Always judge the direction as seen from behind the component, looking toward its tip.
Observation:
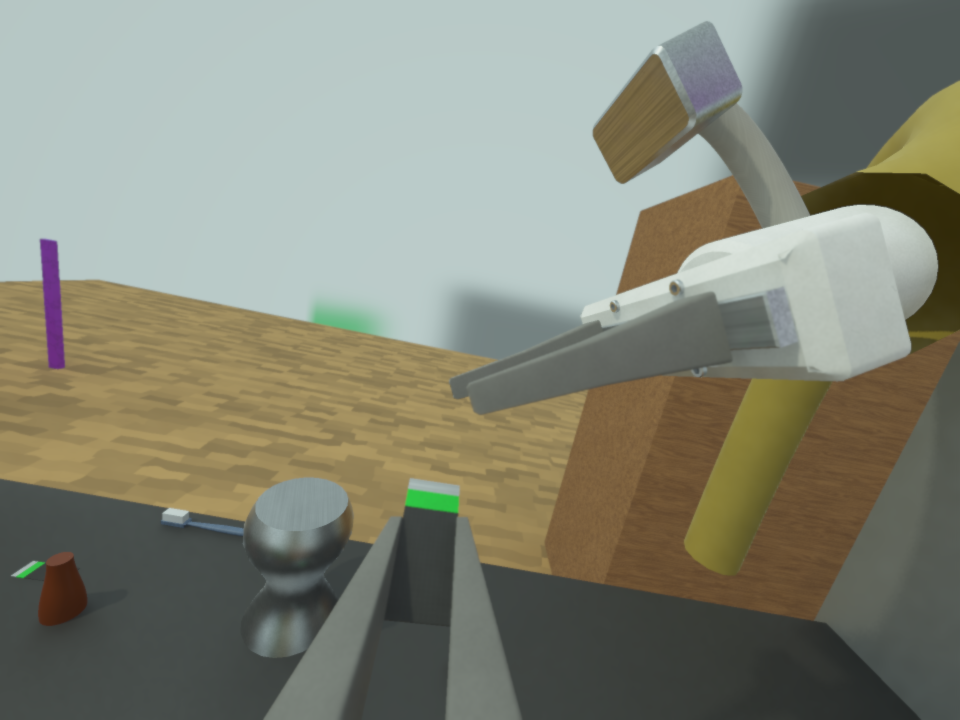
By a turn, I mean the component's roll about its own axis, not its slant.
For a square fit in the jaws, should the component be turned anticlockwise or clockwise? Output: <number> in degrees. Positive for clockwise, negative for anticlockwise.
-12

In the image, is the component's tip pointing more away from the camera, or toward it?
Away
